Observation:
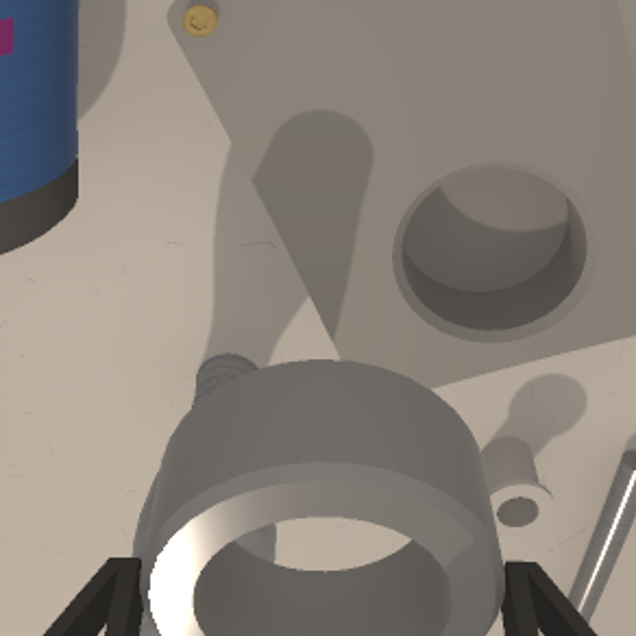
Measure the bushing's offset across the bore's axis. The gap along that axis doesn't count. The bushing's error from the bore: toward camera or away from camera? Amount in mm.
Toward camera, 17.1 mm.

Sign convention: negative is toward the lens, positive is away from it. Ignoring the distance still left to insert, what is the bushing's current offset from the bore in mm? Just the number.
-17.1

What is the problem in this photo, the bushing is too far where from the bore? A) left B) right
A

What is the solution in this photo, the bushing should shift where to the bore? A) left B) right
B

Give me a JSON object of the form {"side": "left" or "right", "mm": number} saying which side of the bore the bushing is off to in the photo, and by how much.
{"side": "left", "mm": 31.3}
